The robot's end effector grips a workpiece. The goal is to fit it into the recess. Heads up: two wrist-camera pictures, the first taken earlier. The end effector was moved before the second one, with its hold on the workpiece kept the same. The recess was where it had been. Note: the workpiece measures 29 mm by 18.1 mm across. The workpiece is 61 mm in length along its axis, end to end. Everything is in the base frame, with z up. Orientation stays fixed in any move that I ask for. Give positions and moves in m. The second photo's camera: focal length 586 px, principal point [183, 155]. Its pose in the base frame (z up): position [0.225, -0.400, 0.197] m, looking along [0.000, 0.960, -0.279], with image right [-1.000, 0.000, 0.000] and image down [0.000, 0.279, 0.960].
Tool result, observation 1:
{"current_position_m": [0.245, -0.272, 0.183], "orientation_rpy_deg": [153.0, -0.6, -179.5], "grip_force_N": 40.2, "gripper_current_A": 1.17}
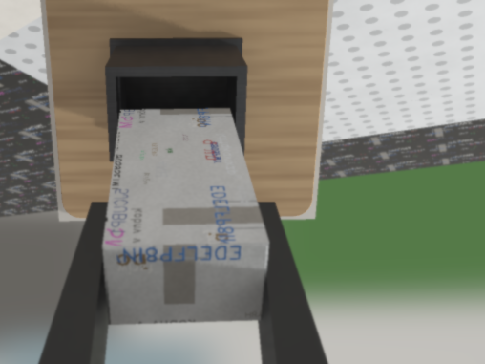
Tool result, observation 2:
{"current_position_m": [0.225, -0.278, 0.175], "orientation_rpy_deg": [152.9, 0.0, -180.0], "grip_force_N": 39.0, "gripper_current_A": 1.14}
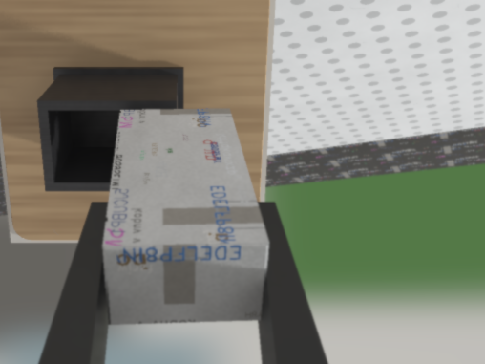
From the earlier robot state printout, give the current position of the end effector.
[0.225, -0.278, 0.175]
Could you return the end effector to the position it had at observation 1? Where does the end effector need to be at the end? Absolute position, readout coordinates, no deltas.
[0.245, -0.272, 0.183]
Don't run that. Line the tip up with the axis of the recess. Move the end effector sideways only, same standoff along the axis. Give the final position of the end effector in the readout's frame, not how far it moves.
[0.244, -0.276, 0.178]
